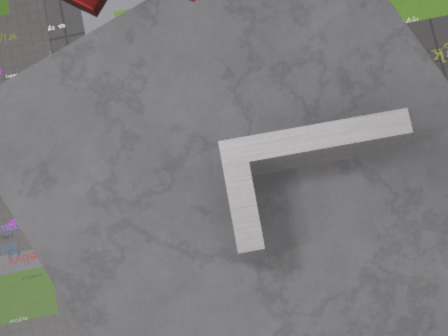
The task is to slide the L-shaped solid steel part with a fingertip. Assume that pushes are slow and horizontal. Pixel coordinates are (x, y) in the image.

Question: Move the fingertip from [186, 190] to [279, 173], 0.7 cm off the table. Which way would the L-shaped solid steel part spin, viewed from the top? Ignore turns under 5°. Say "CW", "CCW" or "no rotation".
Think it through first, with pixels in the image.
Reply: In the image, it goes mostly right.
The center of mass is at [293, 166].
The push's line passes through the center of mass.
Pushing right, through the center of mass, slides it with almost no turn.
Answer: no rotation
